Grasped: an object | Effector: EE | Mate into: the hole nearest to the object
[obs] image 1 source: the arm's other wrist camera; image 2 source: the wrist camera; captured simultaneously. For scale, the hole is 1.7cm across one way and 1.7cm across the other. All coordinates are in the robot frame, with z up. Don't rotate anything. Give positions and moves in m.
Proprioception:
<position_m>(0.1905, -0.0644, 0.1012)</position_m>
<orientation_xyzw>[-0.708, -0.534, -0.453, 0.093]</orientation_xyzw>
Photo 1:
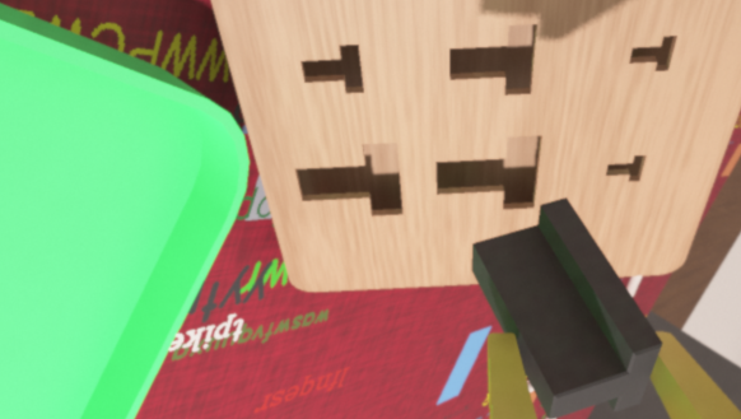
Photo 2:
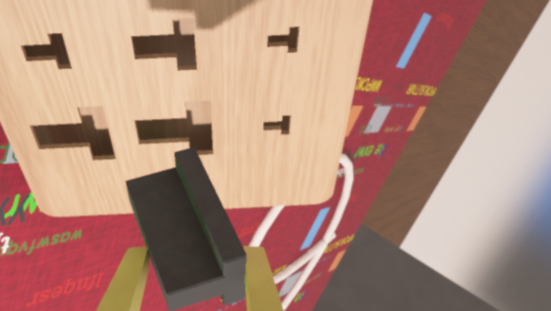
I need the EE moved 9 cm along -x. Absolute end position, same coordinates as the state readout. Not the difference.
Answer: (0.1005, -0.0644, 0.1012)
